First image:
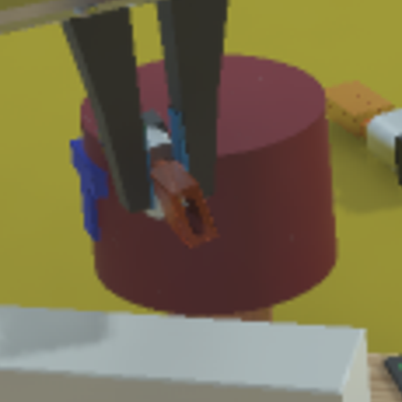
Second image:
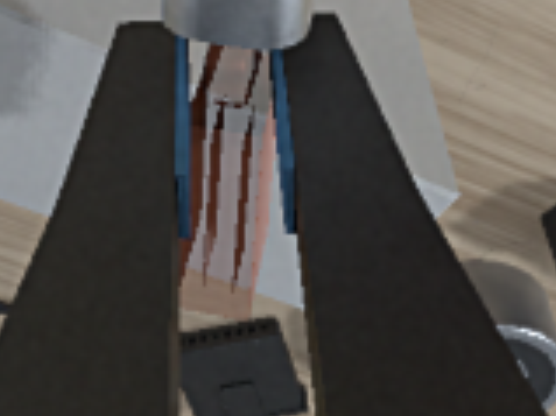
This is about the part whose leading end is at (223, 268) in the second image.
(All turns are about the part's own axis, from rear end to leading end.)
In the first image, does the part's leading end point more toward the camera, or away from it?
Toward

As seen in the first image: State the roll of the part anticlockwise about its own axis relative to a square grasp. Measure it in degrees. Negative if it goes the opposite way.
12
